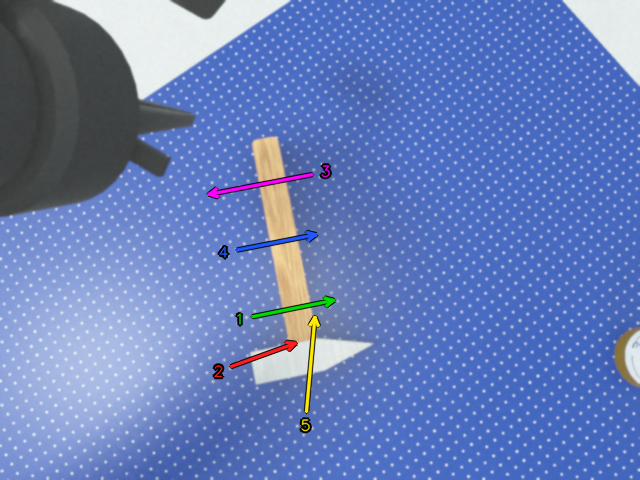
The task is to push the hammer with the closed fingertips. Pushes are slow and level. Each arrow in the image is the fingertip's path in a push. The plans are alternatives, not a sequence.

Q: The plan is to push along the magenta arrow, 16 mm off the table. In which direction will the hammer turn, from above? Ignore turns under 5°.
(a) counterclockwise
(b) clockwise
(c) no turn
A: a

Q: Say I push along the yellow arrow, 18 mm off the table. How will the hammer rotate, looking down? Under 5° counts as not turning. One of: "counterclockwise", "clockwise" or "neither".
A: counterclockwise
